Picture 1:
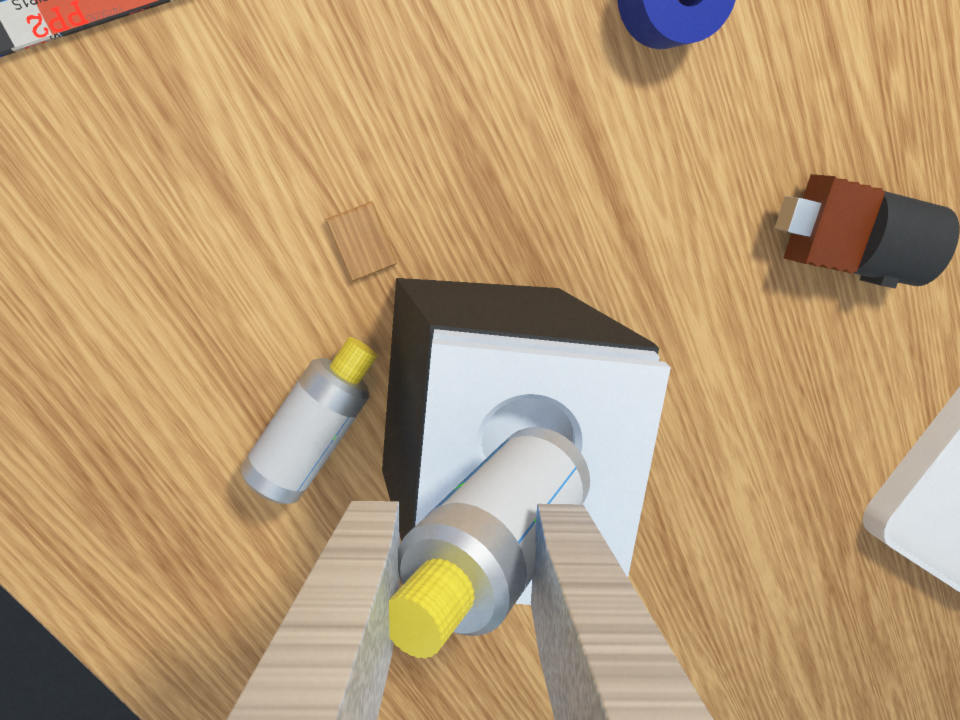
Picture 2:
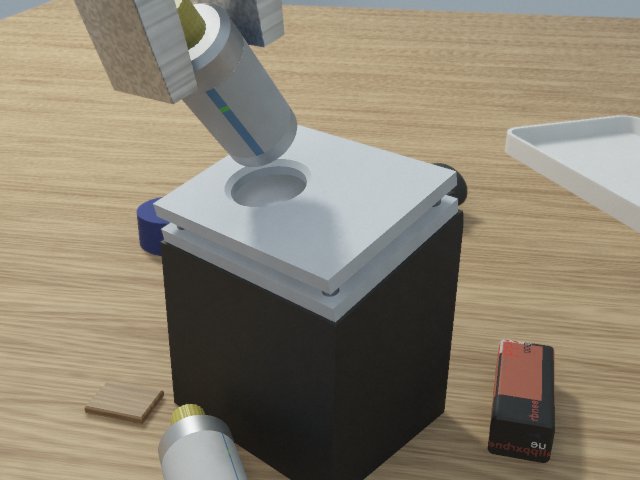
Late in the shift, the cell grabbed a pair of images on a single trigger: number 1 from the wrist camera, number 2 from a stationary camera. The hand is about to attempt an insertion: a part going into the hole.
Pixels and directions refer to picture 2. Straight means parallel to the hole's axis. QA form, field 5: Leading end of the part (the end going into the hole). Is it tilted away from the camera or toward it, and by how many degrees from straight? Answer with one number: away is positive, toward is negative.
23°

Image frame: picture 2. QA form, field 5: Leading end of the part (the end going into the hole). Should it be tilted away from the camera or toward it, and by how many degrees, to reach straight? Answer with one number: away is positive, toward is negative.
-23°

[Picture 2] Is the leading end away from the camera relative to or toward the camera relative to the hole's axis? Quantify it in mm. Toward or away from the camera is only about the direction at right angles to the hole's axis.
2.0 mm away

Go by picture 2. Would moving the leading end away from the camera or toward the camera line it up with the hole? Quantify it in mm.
2.0 mm toward

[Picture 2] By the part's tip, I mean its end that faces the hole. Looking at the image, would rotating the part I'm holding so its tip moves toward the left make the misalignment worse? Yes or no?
No

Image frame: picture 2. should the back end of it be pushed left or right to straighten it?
right
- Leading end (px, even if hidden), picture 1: (545, 469)
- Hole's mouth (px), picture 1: (529, 444)
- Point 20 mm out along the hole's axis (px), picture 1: (537, 478)
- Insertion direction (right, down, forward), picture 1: [-0.03, -0.30, 0.95]
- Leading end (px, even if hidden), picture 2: (264, 137)
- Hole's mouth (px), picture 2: (267, 181)
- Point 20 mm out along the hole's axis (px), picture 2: (256, 126)
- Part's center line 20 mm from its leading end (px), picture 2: (236, 100)
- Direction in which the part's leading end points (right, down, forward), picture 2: [0.36, 0.43, 0.83]
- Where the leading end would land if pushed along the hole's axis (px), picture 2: (272, 177)
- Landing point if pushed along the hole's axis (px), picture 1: (539, 444)
